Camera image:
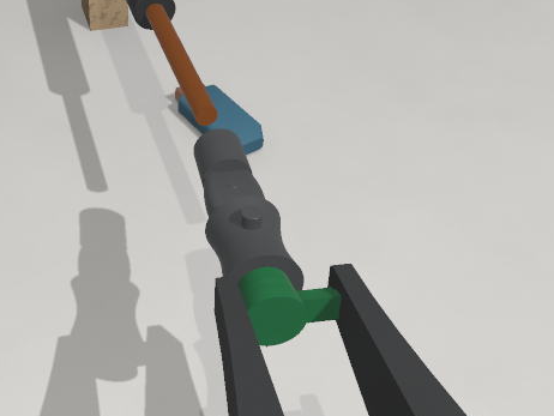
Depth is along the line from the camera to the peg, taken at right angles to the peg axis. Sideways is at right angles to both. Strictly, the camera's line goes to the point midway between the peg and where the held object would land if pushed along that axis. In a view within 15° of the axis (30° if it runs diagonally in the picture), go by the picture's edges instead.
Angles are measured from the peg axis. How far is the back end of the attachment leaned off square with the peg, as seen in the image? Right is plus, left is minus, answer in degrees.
-5°
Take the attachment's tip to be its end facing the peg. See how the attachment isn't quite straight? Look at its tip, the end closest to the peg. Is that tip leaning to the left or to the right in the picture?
Right
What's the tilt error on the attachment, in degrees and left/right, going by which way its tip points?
5° right
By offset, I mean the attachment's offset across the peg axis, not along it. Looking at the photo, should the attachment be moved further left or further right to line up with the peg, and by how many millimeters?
Further right, 1.2 mm
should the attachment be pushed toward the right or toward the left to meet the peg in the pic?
toward the right
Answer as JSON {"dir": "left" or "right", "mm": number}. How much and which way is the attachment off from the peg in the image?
{"dir": "left", "mm": 1.2}
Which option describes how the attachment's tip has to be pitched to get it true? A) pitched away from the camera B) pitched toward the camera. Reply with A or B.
B
